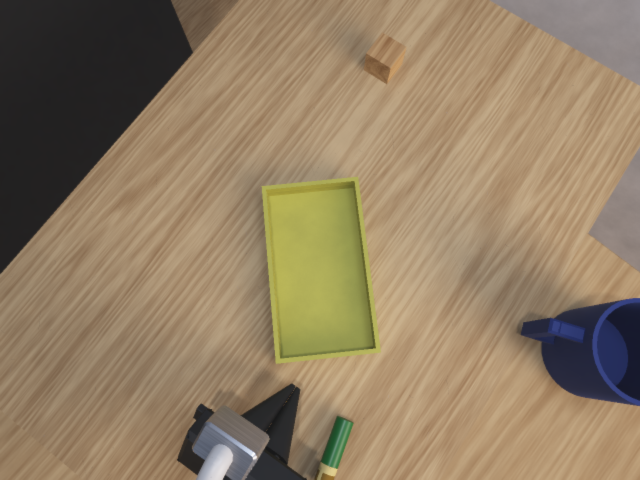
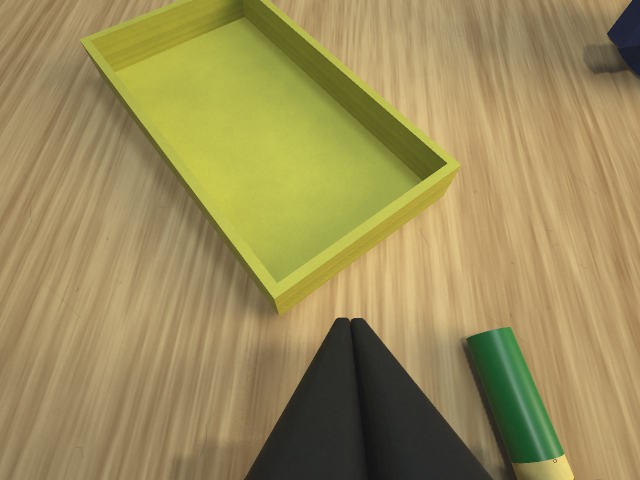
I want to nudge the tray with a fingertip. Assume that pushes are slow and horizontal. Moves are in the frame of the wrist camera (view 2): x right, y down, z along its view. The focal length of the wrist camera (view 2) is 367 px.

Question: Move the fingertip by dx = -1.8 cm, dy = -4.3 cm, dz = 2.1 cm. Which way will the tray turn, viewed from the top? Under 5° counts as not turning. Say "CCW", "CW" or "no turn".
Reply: no turn

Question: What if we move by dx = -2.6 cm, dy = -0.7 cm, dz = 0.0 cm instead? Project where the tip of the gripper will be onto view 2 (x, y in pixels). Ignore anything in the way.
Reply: (271, 309)

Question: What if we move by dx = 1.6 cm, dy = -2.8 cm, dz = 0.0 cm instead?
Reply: (395, 247)

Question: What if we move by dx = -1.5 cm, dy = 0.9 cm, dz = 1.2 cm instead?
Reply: (307, 346)

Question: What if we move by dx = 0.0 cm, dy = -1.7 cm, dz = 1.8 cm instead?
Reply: (345, 276)

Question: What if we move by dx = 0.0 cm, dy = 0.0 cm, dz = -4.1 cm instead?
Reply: (362, 374)
